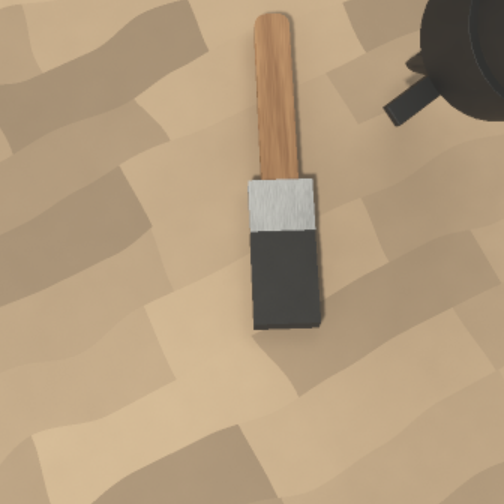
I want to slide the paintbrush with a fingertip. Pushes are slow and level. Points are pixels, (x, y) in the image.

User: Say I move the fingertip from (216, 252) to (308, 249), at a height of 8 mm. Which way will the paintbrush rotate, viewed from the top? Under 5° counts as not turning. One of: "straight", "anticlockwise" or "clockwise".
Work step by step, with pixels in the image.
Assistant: In the image, it goes mostly right.
The center of mass is at (279, 181).
The push's line passes below the center of mass.
Pushing right, below the center of mass, turns it counterclockwise.
Answer: anticlockwise
